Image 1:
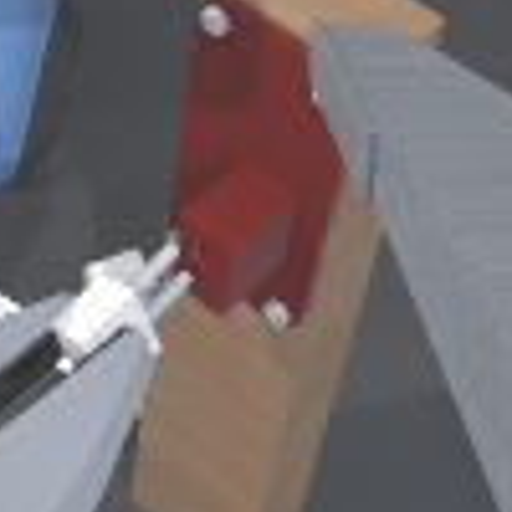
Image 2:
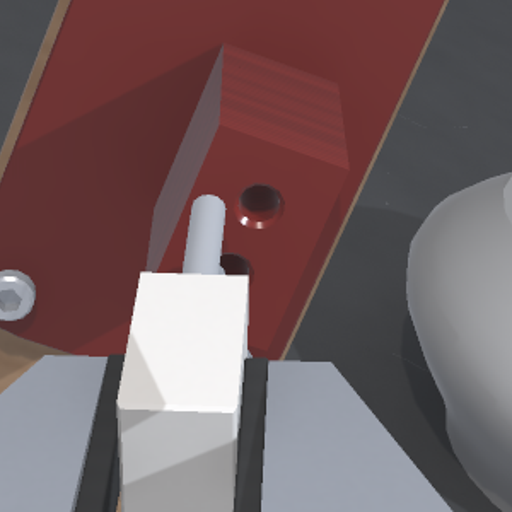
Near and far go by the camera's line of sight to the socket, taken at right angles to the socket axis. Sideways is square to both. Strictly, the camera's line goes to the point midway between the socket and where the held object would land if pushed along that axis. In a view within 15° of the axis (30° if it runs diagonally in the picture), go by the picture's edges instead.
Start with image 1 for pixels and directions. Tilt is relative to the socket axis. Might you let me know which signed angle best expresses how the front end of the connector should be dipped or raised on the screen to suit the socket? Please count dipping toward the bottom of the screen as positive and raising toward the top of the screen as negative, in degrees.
+4°
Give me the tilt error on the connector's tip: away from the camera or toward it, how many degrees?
Toward the camera, 9°
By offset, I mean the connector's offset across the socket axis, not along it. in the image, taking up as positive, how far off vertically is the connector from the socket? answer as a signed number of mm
+3 mm
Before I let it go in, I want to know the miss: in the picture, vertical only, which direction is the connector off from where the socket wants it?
Up
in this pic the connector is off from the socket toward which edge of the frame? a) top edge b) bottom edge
a
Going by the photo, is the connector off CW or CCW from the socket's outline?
It's off 21° CCW.
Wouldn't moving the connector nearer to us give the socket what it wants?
Yes
